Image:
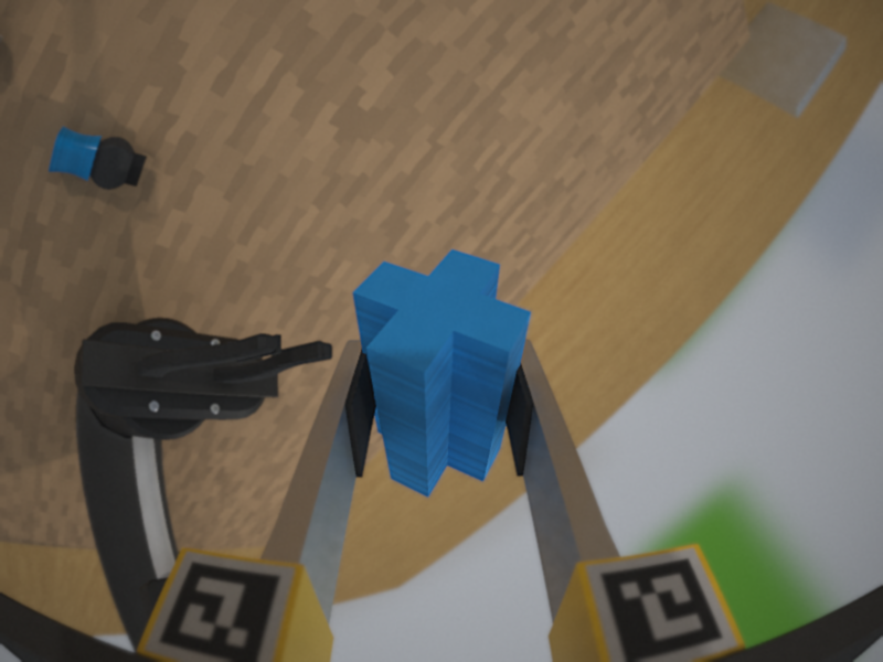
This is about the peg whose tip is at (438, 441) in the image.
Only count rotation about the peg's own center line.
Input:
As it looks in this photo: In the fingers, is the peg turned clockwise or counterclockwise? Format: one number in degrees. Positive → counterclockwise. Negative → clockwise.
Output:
-28
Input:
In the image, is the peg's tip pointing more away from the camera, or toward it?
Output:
away
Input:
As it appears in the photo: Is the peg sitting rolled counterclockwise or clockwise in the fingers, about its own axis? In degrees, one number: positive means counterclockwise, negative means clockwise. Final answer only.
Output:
-28
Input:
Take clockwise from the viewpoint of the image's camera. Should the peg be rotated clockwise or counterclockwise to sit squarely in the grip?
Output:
counterclockwise
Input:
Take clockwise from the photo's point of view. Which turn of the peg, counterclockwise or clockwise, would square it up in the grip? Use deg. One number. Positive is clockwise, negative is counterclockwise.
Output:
-28
